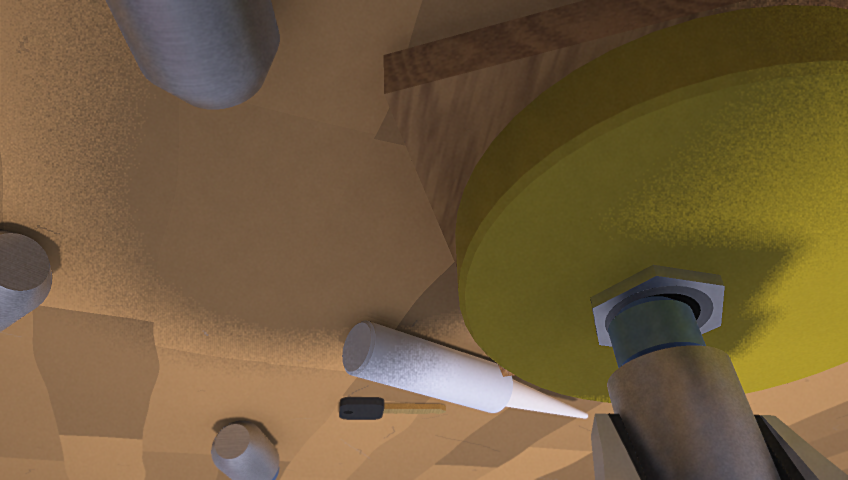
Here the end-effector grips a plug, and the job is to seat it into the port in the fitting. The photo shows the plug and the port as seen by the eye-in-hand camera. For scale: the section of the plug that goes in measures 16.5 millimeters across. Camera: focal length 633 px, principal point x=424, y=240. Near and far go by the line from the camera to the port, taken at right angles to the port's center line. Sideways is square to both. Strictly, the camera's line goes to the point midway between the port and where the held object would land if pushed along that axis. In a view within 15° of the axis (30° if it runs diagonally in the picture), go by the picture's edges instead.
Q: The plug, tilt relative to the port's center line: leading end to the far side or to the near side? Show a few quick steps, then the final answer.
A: Leading end at x=646, y=312
30 mm back along its center line: x=696, y=460
If it were straight, that would be at x=688, y=457
The difference has a component of 4.2 px to the far side
At about 2.21 px/mm, that's 4.2 / 2.21 = 1.9 mm
Its back end leans asin(1.9 / 30) = 4° that way, so its leading end points to the near side
Answer: near side
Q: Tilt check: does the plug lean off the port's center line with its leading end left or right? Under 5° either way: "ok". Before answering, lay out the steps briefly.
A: Leading end at x=646, y=312
30 mm back along its center line: x=696, y=460
If it were straight, that would be at x=688, y=457
The difference has a component of 7.7 px right
At about 6.16 px/mm, that's 7.7 / 6.16 = 1.2 mm
Its back end leans asin(1.2 / 30) = 2° that way, so its leading end points left
Answer: ok
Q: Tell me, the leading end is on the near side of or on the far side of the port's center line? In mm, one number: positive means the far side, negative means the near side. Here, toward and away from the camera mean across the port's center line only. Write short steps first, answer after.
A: Leading end at x=646, y=312, port at x=658, y=317
Gap along the axis ≈ 1.4 mm
Pushed straight in, it lands at x=644, y=306
Its miss has a component of 13.7 px to the near side
Scale that way ≈ 2.65 px/mm
Offset = 13.7 / 2.65 = 5.2 mm
Answer: -5.2
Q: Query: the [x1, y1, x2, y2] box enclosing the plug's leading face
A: [617, 296, 675, 327]
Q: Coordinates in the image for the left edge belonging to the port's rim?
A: x=617, y=326
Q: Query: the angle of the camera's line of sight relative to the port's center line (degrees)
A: 58
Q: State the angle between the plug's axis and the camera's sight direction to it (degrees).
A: 61
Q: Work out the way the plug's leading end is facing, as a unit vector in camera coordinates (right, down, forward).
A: [-0.07, -0.78, 0.63]
